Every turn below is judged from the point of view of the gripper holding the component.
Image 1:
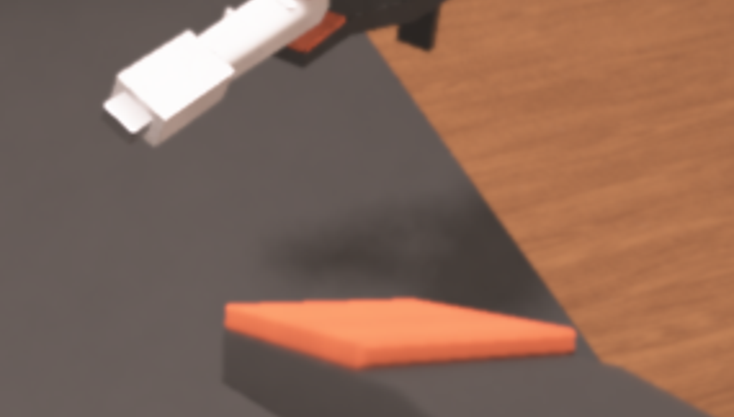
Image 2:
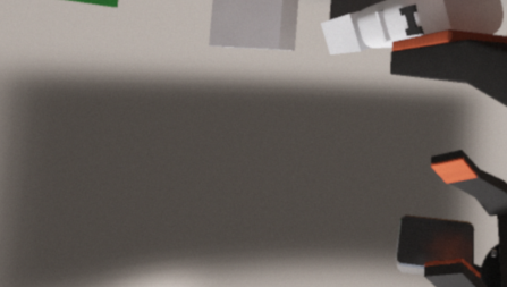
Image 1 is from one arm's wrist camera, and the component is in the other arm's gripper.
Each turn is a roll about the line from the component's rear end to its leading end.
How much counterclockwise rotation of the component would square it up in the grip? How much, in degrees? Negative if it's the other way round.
-21
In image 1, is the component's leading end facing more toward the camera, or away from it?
toward
